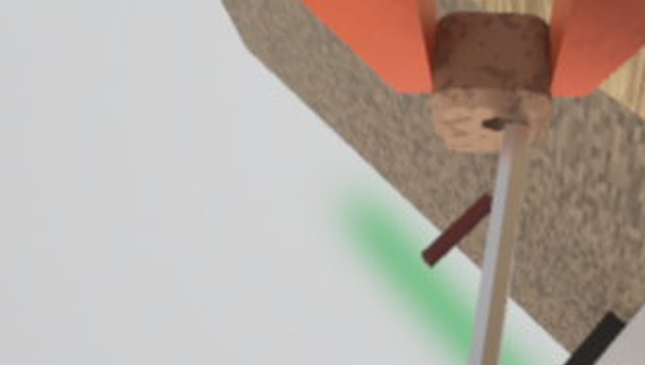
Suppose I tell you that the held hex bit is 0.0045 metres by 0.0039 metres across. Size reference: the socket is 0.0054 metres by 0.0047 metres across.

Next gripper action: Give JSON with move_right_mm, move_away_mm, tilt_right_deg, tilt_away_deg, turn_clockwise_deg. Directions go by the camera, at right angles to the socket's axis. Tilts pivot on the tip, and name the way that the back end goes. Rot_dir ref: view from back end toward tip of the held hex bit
{"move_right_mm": -3.3, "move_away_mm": 0.4, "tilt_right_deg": 7, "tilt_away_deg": -1, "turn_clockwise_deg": 8}

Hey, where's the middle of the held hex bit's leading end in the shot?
(518, 126)

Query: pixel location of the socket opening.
(497, 124)

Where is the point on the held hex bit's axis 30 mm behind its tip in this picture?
(488, 328)

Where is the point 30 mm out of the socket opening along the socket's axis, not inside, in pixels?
(492, 326)

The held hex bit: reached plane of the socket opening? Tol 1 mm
Yes

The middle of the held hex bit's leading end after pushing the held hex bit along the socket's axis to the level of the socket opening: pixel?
(518, 123)

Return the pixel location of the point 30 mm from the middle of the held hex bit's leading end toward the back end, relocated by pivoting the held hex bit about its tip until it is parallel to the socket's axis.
(517, 330)
